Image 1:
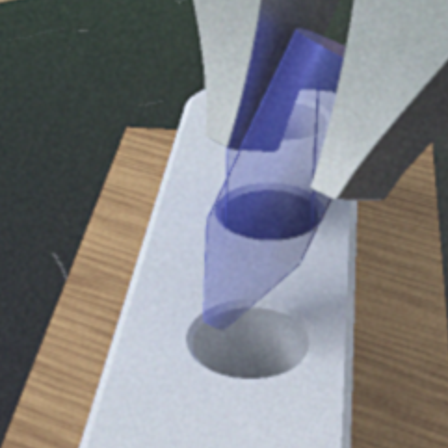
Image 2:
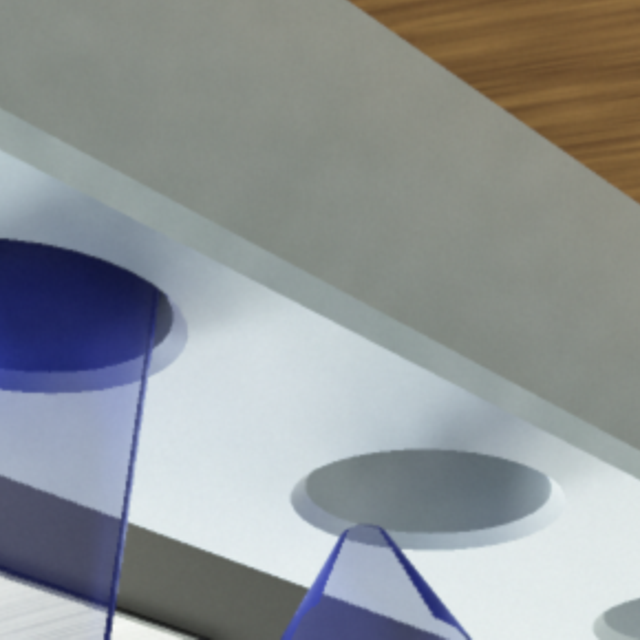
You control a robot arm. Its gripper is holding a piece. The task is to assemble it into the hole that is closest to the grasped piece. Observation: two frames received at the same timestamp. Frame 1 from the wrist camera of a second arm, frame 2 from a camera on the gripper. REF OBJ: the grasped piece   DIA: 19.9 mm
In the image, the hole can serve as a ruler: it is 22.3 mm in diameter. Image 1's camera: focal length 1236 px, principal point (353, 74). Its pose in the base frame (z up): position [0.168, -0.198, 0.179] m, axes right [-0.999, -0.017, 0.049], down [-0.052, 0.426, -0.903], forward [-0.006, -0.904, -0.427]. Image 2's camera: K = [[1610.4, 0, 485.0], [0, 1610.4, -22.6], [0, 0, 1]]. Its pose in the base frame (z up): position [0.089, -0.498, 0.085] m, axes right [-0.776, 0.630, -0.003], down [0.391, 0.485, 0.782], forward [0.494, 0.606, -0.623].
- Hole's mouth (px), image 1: (251, 337)
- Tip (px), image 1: (214, 323)
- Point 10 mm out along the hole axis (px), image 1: (251, 293)
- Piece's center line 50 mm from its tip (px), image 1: (327, 89)
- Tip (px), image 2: (363, 545)
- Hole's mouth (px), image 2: (428, 503)
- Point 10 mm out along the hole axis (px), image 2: (425, 617)
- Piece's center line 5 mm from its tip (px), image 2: (366, 585)
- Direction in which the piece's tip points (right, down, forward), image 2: [-0.12, -0.40, 0.91]
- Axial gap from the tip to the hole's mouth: 2.4 mm
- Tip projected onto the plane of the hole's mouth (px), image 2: (365, 519)
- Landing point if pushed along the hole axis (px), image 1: (214, 333)
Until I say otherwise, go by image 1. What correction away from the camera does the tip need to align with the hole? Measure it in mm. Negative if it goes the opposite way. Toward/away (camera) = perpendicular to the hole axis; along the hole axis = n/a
-1.3
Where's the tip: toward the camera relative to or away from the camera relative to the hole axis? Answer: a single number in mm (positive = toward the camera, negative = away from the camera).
-1.3
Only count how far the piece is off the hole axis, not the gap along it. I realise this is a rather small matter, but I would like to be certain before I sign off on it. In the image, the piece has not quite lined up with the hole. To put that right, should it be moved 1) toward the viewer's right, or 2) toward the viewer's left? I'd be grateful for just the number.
1
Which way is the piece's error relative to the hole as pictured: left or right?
Left
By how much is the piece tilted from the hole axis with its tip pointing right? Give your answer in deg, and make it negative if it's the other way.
-24.3
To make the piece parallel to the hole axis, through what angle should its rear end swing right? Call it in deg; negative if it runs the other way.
-24.3
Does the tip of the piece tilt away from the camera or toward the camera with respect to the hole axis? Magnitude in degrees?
Toward, 15.7°
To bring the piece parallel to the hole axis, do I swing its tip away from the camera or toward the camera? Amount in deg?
Away, 15.7°
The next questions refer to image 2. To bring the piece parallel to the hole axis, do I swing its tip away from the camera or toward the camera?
Toward
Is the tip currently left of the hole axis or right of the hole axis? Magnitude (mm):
Left, 5.7 mm
